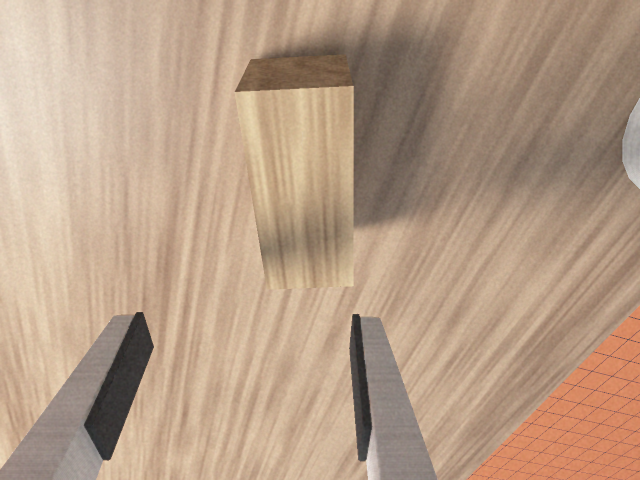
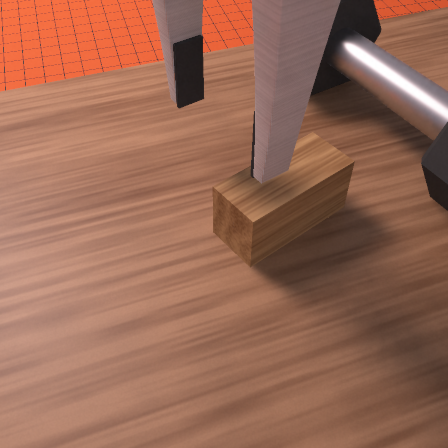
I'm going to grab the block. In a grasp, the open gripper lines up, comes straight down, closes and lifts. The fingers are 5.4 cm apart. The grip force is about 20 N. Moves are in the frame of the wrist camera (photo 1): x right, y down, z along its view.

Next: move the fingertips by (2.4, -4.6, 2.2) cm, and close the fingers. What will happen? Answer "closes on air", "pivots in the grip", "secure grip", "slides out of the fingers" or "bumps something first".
secure grip
